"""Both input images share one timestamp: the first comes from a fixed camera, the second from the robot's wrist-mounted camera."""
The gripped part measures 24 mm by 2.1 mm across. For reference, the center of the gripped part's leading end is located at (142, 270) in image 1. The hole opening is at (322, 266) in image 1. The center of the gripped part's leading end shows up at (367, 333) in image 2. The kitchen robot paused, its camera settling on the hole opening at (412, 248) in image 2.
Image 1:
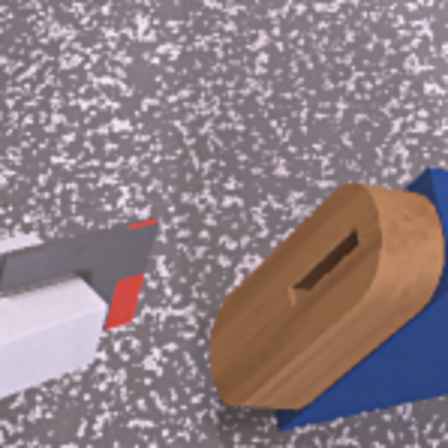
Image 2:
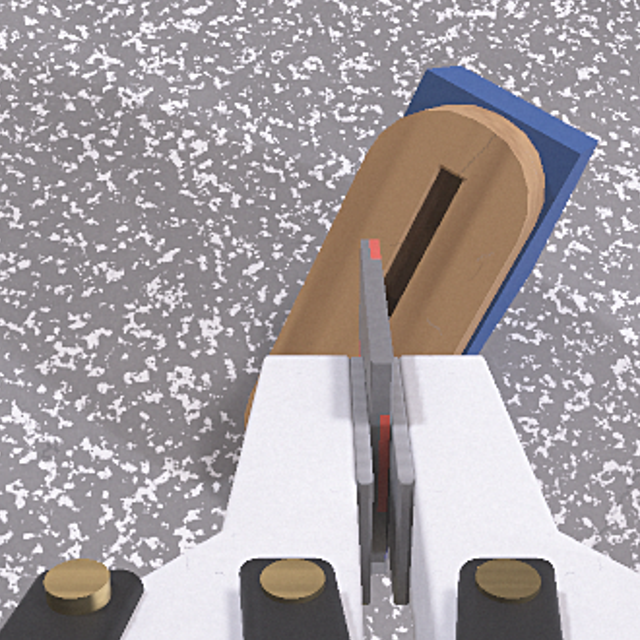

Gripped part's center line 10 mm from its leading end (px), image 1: (98, 282)
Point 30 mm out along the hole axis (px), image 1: (193, 248)
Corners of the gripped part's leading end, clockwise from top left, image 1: (153, 215), (159, 222), (132, 322), (126, 316)
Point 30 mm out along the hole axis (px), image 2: (351, 287)
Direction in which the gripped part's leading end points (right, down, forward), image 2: [0.00, -0.48, 0.88]
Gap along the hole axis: 41.6 mm
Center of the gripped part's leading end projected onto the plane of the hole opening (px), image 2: (449, 268)
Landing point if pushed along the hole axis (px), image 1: (328, 293)

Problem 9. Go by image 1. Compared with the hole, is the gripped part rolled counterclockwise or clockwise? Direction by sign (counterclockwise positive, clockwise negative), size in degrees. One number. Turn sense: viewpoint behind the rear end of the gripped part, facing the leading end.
+24

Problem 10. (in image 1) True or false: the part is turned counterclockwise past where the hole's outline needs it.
True

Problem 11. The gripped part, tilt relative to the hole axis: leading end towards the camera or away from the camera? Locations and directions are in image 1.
Away

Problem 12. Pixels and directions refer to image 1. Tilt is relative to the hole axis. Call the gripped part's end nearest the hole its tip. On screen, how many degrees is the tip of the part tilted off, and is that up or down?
19°, up

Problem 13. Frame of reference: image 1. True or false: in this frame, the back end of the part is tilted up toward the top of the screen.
False

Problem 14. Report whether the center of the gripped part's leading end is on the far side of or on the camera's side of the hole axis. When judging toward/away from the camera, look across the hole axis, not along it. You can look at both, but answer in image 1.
Camera's side

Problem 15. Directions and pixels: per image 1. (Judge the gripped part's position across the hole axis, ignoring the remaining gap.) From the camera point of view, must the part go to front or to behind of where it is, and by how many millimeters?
To behind, 3.6 mm
